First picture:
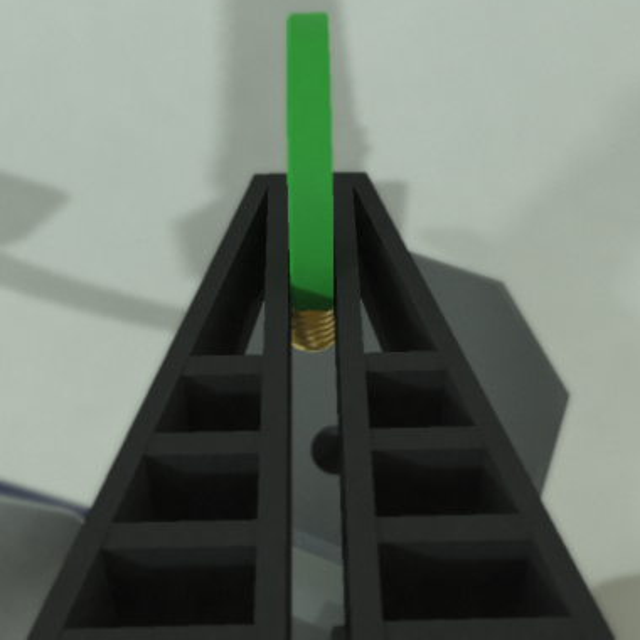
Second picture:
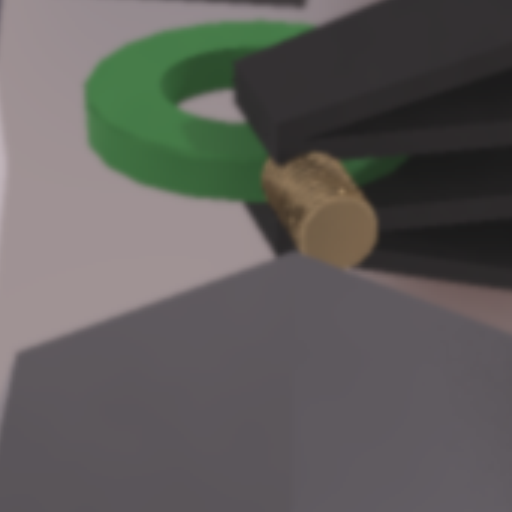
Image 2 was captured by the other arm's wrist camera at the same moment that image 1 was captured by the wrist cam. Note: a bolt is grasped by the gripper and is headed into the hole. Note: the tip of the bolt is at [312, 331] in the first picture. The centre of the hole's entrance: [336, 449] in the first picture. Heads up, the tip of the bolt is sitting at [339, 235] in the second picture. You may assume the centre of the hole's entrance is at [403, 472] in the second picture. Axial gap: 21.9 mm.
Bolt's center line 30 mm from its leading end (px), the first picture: [307, 45]
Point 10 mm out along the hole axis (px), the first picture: [336, 414]
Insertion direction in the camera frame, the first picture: [0.01, 0.55, 0.84]
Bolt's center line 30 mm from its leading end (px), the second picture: [212, 44]
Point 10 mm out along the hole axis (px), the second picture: [396, 370]
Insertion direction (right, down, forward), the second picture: [-0.01, 0.63, -0.77]
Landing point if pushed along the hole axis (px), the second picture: [344, 439]
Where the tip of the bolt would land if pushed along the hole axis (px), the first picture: [316, 421]
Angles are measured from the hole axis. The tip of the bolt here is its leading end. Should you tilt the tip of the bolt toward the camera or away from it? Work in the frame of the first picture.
away
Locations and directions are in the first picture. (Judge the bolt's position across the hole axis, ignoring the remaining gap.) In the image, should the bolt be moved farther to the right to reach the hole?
Yes
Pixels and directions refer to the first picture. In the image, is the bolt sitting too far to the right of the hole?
No
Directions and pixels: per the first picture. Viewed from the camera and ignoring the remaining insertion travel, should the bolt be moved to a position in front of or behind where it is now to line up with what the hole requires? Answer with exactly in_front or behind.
in_front
